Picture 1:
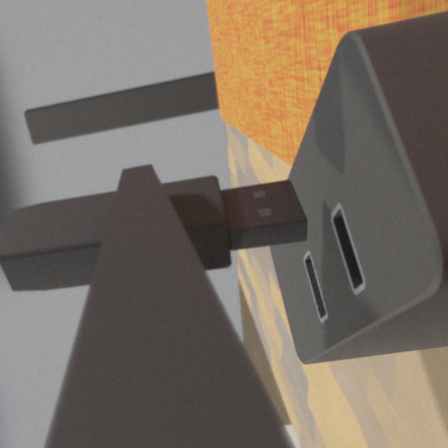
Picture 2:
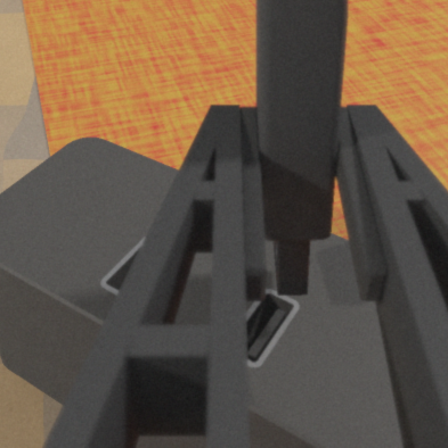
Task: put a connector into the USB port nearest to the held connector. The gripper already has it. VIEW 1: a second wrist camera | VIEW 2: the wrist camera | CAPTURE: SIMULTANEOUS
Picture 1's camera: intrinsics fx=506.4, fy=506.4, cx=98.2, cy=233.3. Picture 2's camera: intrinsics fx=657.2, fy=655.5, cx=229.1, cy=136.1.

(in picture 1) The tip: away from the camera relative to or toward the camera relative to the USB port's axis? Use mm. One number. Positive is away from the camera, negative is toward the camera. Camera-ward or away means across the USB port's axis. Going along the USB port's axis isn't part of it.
2

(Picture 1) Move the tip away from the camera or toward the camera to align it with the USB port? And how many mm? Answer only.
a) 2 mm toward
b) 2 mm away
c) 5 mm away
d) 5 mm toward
a

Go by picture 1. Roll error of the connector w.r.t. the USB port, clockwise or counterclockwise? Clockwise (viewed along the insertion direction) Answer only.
Counterclockwise

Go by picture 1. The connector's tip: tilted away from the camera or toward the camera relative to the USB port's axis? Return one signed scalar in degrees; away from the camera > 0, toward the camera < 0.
-4.2

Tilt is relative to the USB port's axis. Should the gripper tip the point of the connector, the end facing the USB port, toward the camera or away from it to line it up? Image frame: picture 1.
Away from it

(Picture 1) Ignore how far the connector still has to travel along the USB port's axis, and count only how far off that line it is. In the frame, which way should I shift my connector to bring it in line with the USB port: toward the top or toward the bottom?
bottom

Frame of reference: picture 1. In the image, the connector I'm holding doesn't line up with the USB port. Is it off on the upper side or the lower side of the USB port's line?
upper

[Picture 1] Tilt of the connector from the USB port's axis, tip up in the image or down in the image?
Down

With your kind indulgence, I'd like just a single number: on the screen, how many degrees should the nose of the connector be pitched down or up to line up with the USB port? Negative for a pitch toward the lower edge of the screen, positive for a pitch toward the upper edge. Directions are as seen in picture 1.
+1.6°
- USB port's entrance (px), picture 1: (347, 248)
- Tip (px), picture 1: (298, 208)
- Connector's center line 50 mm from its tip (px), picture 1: (15, 249)
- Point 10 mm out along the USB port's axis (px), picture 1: (283, 258)
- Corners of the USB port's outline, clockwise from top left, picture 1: (340, 207), (364, 282), (354, 290), (332, 218)
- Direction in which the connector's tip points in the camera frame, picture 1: [0.97, -0.14, -0.20]
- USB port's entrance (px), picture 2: (262, 326)
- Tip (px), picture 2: (289, 268)
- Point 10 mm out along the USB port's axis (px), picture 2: (264, 282)
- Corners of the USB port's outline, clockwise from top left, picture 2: (267, 292), (295, 305), (255, 363), (226, 348)
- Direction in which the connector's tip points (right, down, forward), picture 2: [0.02, 0.84, 0.54]
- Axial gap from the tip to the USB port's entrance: 6 mm
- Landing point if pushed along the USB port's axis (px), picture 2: (287, 291)
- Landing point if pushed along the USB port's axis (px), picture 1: (333, 203)

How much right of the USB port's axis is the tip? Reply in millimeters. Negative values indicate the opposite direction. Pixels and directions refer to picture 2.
4
